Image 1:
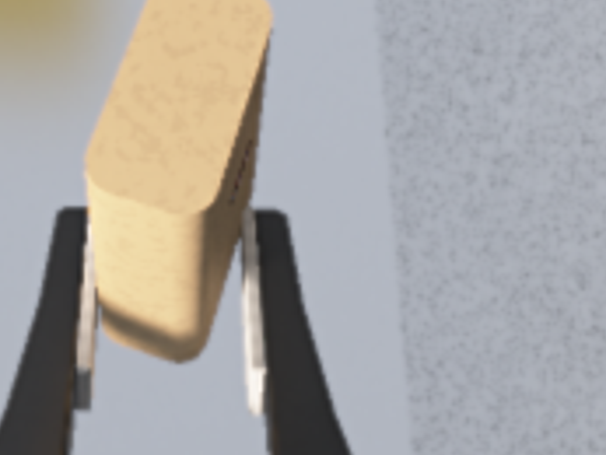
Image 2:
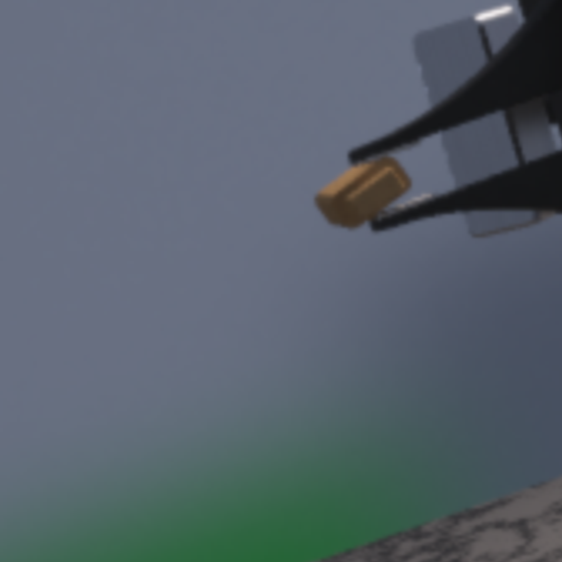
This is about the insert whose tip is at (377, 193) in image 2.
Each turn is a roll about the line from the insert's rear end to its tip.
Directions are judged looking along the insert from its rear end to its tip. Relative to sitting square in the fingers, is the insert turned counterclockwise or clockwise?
clockwise
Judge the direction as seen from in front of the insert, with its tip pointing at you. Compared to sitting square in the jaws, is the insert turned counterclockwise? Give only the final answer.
yes
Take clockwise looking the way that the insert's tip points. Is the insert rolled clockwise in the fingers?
yes
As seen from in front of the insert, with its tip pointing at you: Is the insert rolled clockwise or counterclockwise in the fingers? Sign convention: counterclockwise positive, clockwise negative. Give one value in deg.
18
